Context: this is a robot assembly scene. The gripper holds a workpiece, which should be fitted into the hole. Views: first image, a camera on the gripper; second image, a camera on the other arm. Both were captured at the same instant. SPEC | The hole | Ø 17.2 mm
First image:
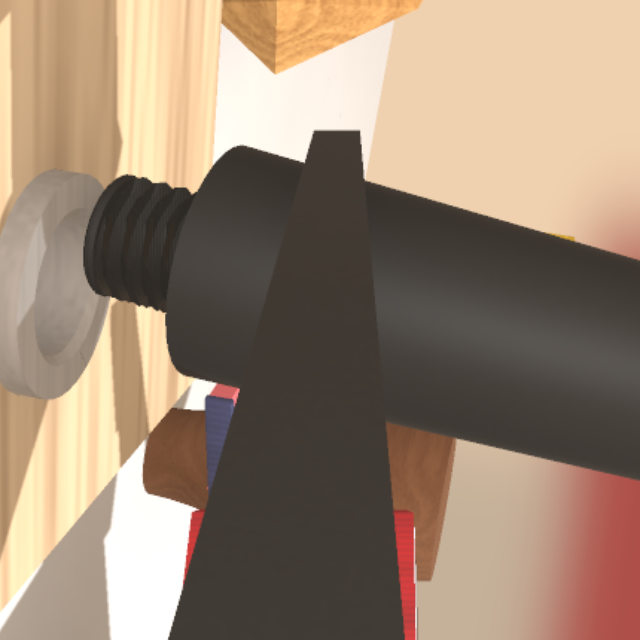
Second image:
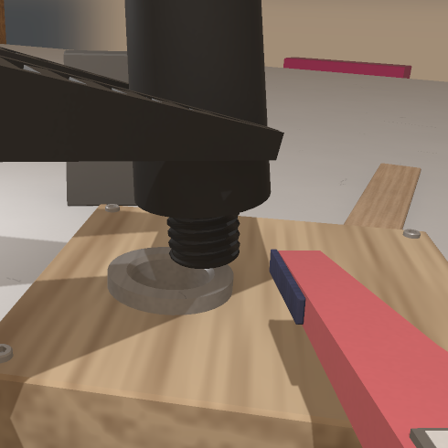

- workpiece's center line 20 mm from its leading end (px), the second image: (200,168)
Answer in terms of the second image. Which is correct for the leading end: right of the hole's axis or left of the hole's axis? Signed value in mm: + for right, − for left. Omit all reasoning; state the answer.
7
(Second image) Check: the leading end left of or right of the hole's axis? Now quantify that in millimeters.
7 mm right
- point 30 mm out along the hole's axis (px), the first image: (312,328)
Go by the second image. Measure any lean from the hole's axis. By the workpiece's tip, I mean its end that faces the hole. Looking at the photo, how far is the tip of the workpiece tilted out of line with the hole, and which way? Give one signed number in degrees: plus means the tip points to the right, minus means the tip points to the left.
6°
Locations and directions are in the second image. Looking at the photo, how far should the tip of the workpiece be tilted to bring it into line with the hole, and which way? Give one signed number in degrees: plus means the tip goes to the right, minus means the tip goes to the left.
-6°
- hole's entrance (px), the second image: (170,270)
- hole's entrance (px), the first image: (70,287)
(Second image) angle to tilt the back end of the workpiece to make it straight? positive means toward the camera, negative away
-3°
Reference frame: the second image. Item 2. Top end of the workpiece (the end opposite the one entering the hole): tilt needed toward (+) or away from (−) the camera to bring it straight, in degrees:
-3°
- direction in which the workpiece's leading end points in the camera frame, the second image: [0.08, 0.91, 0.41]
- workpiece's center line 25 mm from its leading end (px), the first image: (301,283)
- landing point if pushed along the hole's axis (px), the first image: (94,231)
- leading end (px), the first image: (113,234)
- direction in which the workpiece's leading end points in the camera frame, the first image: [-0.95, -0.25, 0.20]
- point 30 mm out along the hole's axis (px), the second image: (177,133)
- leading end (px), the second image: (204,254)
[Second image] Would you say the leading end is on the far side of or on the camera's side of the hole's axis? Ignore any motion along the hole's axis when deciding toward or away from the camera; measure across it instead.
far side
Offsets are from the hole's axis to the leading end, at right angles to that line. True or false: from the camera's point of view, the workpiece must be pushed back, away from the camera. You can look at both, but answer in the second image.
False
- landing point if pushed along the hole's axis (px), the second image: (203,264)
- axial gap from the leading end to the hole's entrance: 2 mm
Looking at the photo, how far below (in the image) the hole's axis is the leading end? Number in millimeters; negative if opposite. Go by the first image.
-7
